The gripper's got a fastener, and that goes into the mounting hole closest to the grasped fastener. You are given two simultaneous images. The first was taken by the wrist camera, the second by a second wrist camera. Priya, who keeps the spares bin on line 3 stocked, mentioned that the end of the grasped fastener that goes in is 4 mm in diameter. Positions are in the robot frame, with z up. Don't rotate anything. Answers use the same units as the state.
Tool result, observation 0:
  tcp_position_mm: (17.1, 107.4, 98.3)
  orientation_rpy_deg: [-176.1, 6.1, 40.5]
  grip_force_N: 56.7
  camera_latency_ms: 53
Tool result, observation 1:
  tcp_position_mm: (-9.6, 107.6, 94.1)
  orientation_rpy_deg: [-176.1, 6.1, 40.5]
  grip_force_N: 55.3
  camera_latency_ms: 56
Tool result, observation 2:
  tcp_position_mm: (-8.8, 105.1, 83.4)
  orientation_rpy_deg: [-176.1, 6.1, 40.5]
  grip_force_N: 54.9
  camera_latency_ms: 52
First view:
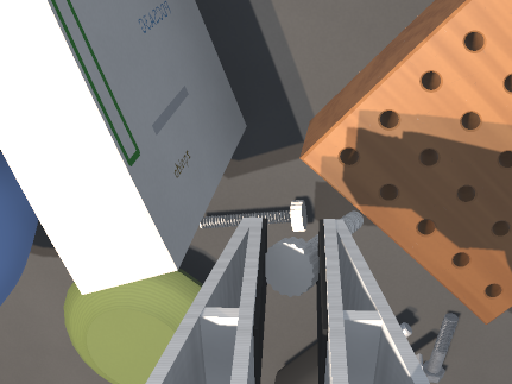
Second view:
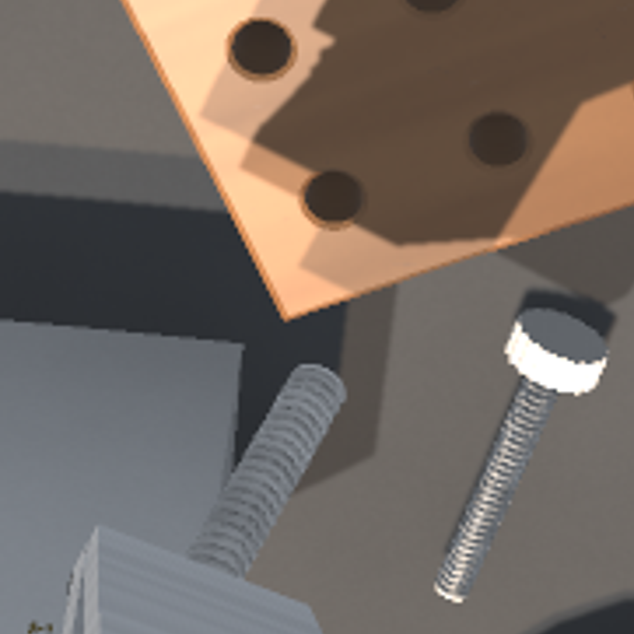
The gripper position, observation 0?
(17.1, 107.4, 98.3)

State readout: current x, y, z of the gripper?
(-8.8, 105.1, 83.4)

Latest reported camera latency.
52 ms
